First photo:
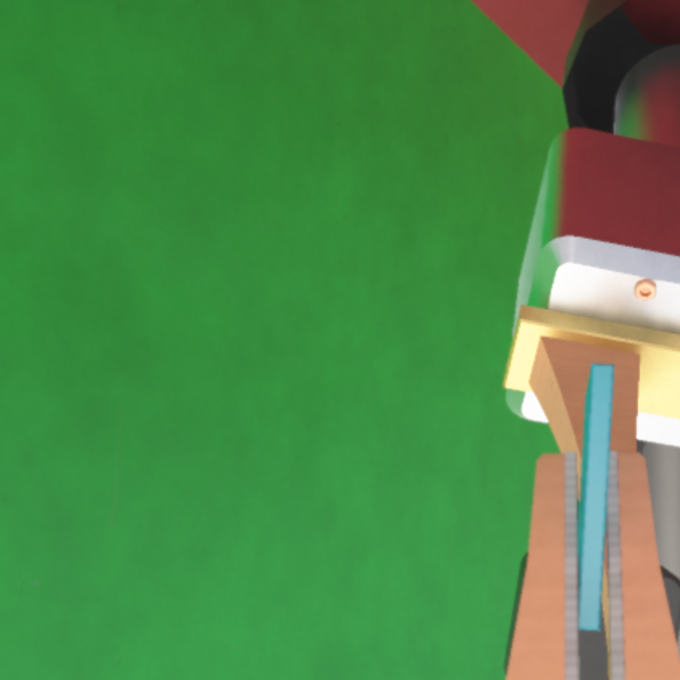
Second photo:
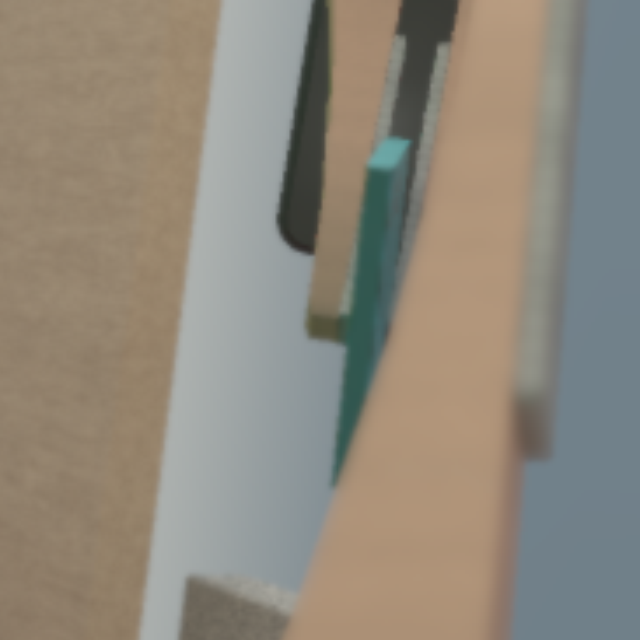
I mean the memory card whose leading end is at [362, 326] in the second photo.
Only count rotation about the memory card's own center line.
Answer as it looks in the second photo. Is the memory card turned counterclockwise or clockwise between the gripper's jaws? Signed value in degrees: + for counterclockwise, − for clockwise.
4
